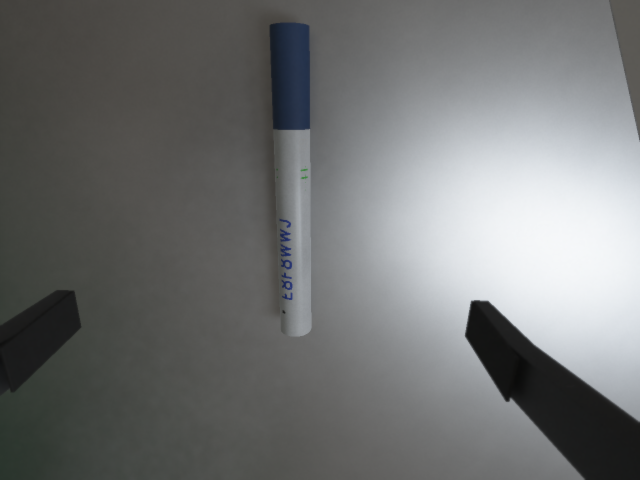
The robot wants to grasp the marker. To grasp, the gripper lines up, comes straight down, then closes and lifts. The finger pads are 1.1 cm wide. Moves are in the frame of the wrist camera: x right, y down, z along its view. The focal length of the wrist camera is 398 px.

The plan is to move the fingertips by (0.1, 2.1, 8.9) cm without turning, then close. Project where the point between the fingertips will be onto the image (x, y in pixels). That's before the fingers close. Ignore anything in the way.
(296, 322)

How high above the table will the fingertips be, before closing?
1.5 cm

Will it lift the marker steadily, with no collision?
No.
